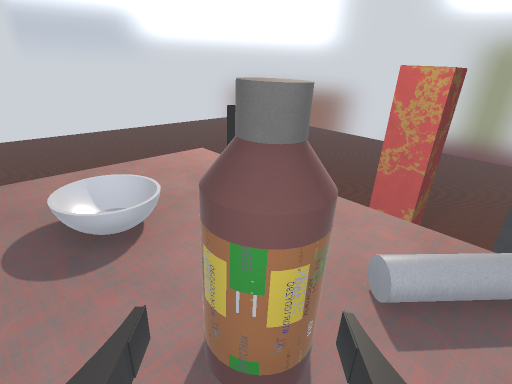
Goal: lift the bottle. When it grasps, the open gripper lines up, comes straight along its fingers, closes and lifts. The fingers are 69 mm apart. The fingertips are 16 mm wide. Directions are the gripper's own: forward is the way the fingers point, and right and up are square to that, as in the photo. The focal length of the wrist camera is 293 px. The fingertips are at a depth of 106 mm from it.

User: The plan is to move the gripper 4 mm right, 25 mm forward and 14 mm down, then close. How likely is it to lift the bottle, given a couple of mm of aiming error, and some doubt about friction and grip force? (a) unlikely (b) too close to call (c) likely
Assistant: c

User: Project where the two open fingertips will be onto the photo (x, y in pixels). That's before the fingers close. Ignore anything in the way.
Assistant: (179, 300) and (328, 304)
